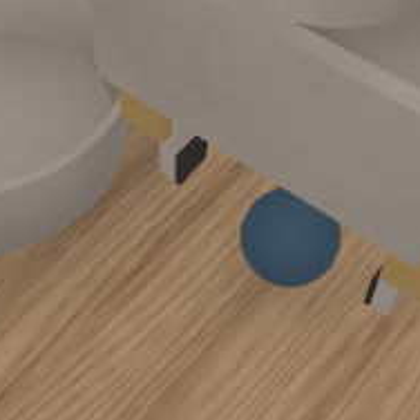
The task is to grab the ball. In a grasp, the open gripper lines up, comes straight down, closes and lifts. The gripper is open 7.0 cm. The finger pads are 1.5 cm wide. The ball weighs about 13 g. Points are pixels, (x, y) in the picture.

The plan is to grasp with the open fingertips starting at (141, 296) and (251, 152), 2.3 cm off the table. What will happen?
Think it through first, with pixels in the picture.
Way in: clear.
Between the pads: nothing. They close 0.4 cm to the side of it.
Answer: The fingers miss it, and close on air.
